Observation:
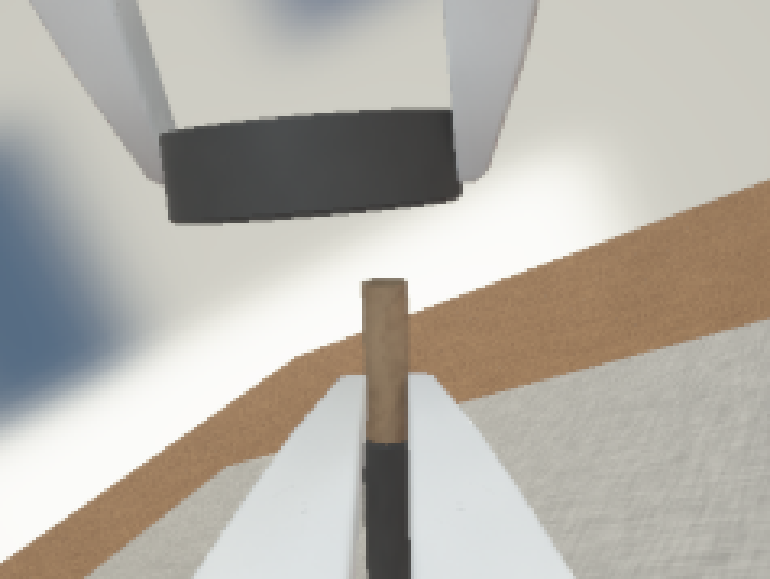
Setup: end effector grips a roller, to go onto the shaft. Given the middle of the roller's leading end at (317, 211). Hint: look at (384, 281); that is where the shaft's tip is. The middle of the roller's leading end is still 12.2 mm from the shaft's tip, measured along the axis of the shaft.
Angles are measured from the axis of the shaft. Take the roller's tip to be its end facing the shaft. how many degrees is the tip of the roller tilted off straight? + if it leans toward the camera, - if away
+4°
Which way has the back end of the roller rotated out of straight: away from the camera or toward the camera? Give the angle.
Away from the camera, 4°
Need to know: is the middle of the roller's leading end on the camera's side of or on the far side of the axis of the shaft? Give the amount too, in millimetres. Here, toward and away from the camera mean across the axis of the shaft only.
Hard to tell from this view: probably between 16.0 mm to the camera's side and 5.0 mm to the camera's side. A closer look or another angle would help.
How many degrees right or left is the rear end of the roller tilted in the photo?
3° left.
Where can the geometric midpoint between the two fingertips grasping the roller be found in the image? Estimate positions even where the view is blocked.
(315, 175)
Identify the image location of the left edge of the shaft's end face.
(361, 282)
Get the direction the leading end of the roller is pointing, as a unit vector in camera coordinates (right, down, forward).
[0.08, 0.98, 0.20]
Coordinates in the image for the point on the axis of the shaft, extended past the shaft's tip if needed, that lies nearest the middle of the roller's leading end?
(382, 204)
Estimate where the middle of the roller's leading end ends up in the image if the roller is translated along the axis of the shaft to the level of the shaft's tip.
(321, 292)
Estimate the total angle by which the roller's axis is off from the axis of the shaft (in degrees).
5 degrees
